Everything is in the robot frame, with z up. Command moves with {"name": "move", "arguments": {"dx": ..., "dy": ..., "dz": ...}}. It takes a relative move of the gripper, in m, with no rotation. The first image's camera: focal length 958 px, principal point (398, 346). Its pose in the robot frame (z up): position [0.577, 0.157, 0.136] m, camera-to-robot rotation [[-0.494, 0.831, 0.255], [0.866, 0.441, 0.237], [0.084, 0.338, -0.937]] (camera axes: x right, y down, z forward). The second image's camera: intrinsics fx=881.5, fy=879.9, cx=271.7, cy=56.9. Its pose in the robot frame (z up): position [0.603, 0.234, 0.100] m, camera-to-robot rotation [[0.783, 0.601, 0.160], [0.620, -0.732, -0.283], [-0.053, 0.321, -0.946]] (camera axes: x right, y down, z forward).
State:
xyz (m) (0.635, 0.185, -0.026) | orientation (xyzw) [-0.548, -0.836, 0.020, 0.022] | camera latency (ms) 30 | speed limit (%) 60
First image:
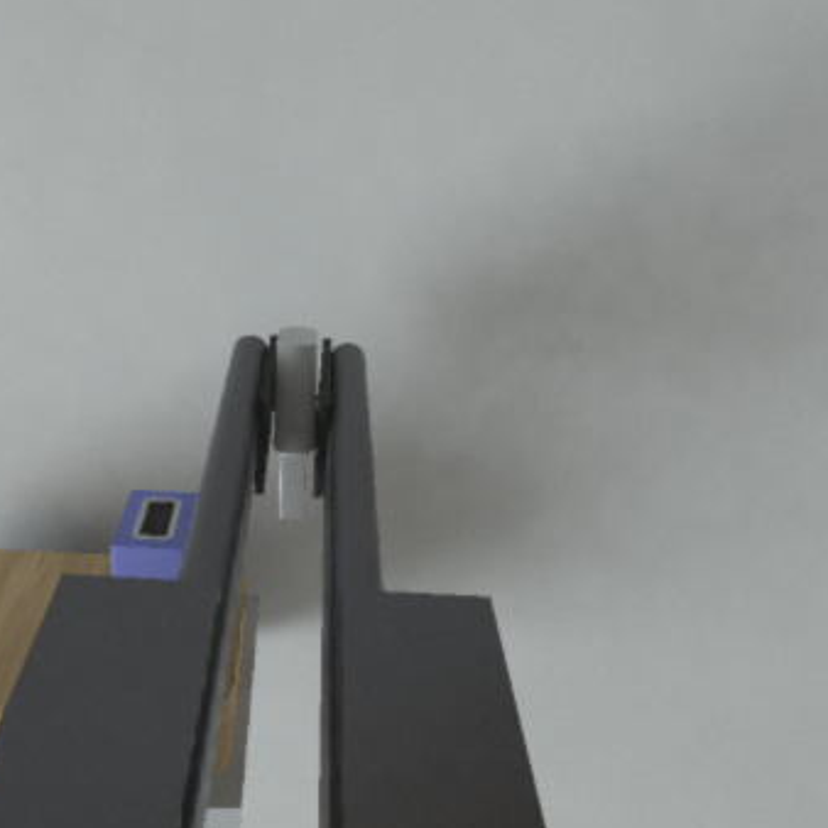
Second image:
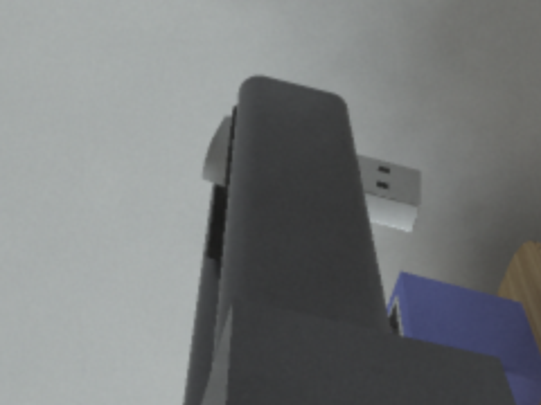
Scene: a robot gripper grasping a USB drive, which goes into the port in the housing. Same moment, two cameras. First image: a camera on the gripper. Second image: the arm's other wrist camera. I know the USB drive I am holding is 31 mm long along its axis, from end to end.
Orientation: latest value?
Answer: [-0.548, -0.836, 0.020, 0.022]
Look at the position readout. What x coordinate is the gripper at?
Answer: 0.635 m
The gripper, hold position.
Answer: {"name": "move", "arguments": {"dx": 0.000, "dy": 0.000, "dz": 0.000}}
